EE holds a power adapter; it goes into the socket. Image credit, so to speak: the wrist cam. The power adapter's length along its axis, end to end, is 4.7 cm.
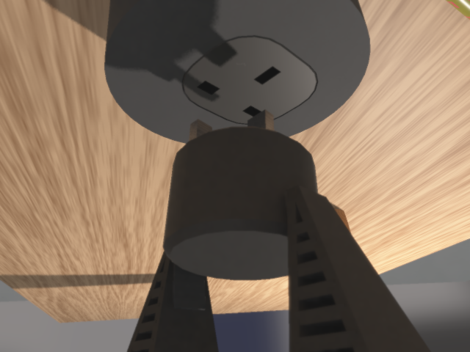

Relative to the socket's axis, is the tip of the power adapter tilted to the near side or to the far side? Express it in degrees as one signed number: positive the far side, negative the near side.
5.9
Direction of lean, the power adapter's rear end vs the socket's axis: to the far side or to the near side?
Near side
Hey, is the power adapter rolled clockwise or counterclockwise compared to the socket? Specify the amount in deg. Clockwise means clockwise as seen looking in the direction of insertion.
Counterclockwise, 0.3°
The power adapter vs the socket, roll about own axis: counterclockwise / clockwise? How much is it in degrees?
Counterclockwise, 0.3°
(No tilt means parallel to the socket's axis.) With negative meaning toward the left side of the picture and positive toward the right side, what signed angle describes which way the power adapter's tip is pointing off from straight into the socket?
+5.0°
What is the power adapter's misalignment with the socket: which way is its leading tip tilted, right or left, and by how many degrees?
Right, 5.0 degrees
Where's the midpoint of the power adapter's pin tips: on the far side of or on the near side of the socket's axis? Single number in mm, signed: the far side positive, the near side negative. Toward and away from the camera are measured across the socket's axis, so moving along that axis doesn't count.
5
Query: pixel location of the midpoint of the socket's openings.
[250, 87]
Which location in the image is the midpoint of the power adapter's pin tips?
[244, 126]
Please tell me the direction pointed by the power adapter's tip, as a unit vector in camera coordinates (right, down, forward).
[0.01, -0.84, 0.54]
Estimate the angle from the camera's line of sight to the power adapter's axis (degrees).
51.3°
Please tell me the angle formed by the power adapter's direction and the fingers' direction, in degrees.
6.3°
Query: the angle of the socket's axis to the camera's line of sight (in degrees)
51.4°
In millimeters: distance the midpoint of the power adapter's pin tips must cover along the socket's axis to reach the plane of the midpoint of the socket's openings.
12 mm
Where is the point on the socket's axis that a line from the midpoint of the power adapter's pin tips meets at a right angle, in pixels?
[254, 116]
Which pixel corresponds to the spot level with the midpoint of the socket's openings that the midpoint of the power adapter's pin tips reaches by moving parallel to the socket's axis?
[240, 97]
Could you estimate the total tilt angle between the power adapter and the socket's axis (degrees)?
7.7°
